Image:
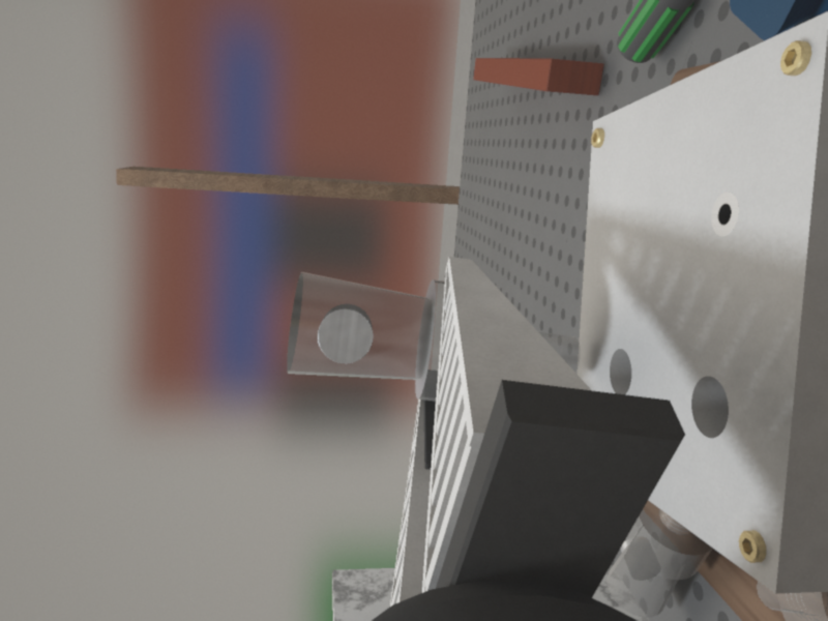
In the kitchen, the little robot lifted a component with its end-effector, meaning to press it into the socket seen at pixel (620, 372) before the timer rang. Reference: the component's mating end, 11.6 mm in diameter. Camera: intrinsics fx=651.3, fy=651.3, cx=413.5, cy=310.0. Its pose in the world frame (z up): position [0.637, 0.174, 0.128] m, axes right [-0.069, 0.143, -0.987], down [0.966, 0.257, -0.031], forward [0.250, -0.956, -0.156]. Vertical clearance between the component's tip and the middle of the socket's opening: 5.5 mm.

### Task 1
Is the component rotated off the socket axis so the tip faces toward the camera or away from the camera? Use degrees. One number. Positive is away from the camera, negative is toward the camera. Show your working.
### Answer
Tip at (572, 357)
50 mm back along its center line: (390, 334)
If it were straight, that would be at (390, 354)
The difference has a component of 1.3 px away from the camera
At about 0.47 px/mm, that's 1.3 / 0.47 = 2.8 mm
Its tail end leans asin(2.8 / 50) = 3° that way, so its tip points toward the camera
Answer: -3
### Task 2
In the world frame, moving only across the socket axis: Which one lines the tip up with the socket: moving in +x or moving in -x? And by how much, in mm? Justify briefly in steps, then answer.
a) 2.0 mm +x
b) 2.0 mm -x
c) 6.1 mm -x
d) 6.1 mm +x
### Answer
Move down in the image ≈ 3.6 mm, along [0.94, 0.33, 0.00]
Move away from the camera ≈ -16.4 mm, along [0.33, -0.94, 0.00]
x: 3.6 × 0.94 + -16.4 × 0.33 = -2.0 mm
Answer: b
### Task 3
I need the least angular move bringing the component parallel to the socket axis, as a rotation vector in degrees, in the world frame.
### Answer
[-5, 5, 0]
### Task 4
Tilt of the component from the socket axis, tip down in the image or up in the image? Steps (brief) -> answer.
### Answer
Tip at (572, 357)
50 mm back along its center line: (390, 334)
If it were straight, that would be at (390, 354)
The difference has a component of 19.7 px up in the image
At about 3.82 px/mm, that's 19.7 / 3.82 = 5.2 mm
Its tail end leans asin(5.2 / 50) = 6° that way, so its tip points down in the image
Answer: down
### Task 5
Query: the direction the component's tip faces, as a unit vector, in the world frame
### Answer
[0.08, 0.09, -0.99]
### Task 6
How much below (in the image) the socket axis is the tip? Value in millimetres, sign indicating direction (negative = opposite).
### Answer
-3.6
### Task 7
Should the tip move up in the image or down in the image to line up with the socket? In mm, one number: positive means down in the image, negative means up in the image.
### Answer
3.6
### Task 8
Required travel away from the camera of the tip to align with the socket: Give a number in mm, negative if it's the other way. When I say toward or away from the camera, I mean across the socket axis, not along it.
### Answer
-16.4
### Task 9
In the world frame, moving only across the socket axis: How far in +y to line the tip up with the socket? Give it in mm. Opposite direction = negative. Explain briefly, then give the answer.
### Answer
Move down in the image ≈ 3.6 mm, along [0.94, 0.33, 0.00]
Move away from the camera ≈ -16.4 mm, along [0.33, -0.94, 0.00]
y: 3.6 × 0.33 + -16.4 × -0.94 = 16.6 mm
Answer: 16.6
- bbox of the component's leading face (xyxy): [565, 337, 580, 377]
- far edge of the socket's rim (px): (609, 372)
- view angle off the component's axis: 71 degrees
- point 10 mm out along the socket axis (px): (582, 371)
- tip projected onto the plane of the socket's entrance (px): (591, 358)
